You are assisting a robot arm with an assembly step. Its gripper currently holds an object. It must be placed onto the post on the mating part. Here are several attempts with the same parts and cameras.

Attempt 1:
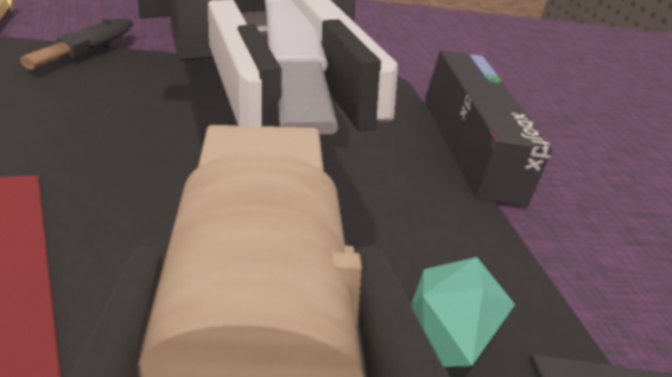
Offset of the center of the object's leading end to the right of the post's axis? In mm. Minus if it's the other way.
-10.3

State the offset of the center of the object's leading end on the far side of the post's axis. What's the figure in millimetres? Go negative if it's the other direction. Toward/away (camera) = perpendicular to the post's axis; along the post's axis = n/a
-7.5

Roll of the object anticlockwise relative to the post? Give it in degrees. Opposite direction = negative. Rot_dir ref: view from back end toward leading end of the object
-1

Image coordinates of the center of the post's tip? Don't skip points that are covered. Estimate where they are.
[308, 127]

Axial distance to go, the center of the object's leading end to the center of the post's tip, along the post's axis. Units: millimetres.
24.2 mm

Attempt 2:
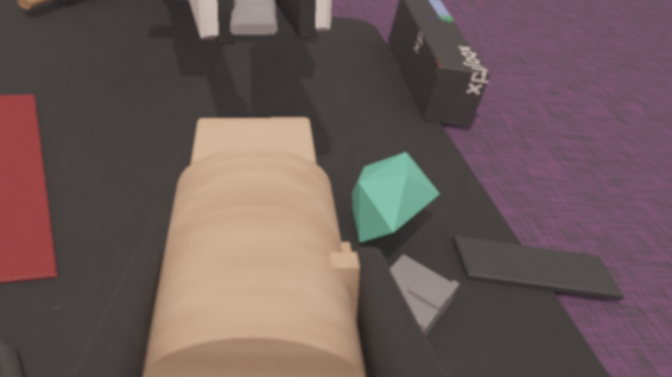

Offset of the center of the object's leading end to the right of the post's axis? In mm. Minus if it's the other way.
0.0

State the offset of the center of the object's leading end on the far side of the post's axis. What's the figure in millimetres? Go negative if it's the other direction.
0.0

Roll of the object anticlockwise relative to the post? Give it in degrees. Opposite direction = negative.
0

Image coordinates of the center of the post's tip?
[253, 29]

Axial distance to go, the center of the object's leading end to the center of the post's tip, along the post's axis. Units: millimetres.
65.9 mm

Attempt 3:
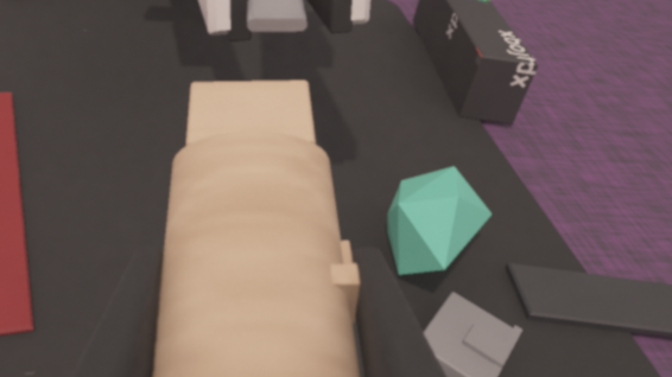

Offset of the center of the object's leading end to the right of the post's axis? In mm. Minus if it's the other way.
-6.2

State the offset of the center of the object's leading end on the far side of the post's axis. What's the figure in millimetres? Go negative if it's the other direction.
4.2

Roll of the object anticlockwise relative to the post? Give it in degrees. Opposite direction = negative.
0

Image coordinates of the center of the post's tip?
[277, 24]

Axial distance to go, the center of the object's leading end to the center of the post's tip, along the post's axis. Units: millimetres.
28.4 mm

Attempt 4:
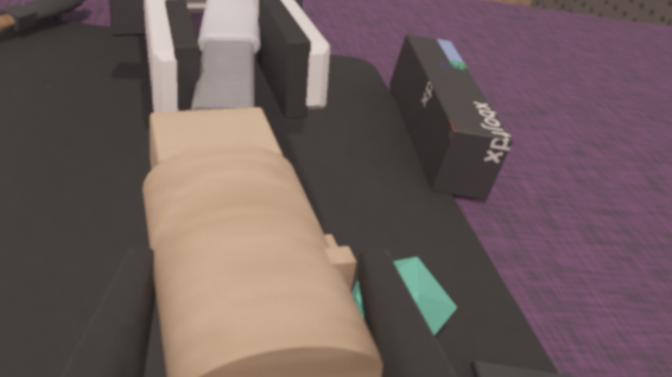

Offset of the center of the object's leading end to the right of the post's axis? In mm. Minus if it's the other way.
-2.8

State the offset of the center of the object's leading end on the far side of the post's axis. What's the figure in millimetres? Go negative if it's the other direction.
-0.6

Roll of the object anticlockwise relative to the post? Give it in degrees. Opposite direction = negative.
-2

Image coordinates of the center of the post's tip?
[222, 114]

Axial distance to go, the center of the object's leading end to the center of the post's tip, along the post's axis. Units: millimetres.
10.9 mm
